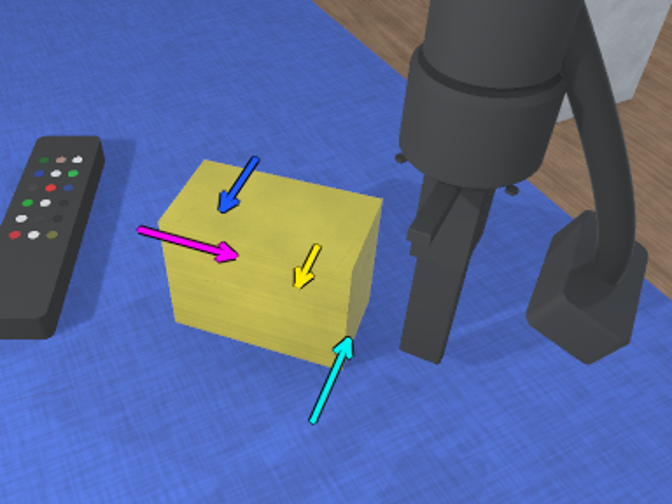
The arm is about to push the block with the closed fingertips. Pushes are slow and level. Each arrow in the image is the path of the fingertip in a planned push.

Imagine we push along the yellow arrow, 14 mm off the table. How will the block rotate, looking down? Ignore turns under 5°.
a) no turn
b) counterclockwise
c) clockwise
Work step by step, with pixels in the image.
The push goes from (317, 246) to (298, 285).
In the image, it goes mostly down.
The center of mass is at (272, 264). Projected to the push's height, it's at (272, 295).
The push's line passes right of the center of mass.
Pushing down, right of the center of mass, turns it clockwise.
Answer: c
